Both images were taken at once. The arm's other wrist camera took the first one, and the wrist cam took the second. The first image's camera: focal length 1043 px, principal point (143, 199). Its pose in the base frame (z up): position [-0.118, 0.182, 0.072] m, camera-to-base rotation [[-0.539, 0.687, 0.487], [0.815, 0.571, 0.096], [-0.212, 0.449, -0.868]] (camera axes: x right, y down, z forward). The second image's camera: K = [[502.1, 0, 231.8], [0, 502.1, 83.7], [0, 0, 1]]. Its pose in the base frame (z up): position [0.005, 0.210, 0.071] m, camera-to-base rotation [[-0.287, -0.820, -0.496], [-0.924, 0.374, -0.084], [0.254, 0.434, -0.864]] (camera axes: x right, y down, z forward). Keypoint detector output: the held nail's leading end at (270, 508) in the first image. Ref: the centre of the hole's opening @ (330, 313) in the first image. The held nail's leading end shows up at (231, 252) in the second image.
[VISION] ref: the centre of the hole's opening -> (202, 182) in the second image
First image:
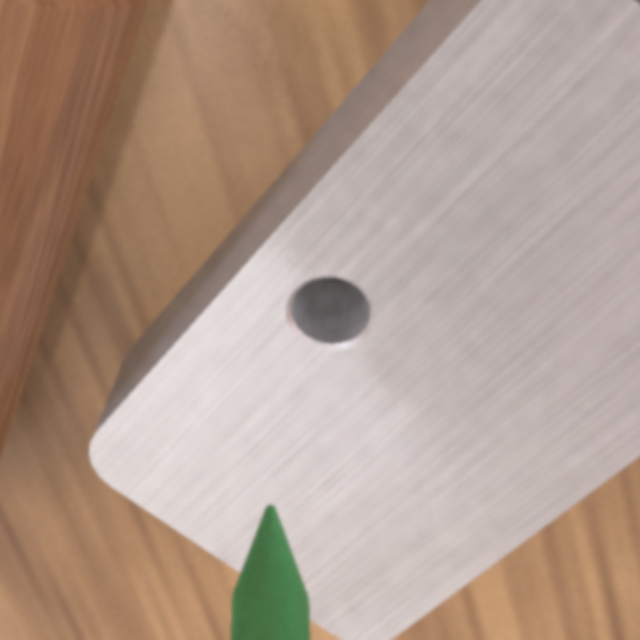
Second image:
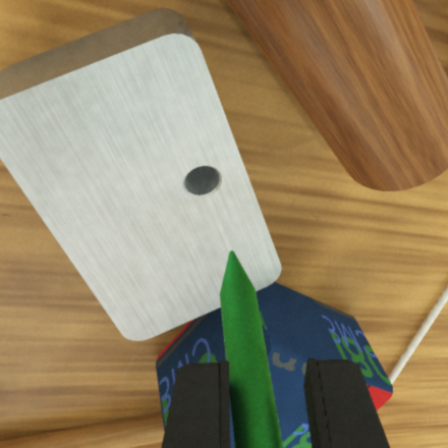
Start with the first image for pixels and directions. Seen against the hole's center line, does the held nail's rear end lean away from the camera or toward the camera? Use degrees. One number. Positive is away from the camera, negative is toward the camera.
6
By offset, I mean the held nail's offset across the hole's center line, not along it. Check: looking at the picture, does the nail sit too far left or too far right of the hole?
Too far left
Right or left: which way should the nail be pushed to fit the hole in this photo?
It should be pushed to the right.
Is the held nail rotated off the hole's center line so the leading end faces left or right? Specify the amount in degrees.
left, 6°
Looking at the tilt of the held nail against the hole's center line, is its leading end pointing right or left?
left
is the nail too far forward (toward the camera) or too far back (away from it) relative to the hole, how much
too far back, 3 mm
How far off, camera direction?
3 mm too far from the camera.
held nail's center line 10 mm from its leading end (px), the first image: (270, 613)
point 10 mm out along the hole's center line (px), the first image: (324, 370)
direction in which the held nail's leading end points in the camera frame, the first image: [0.10, -0.55, 0.83]
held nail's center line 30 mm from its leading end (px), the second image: (257, 432)
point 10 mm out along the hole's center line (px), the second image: (212, 210)
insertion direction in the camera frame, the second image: [-0.25, -0.43, 0.86]
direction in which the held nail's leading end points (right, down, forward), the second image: [-0.11, -0.46, 0.88]
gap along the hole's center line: 26 mm
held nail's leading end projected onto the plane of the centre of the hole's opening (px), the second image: (202, 167)
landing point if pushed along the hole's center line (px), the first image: (297, 331)
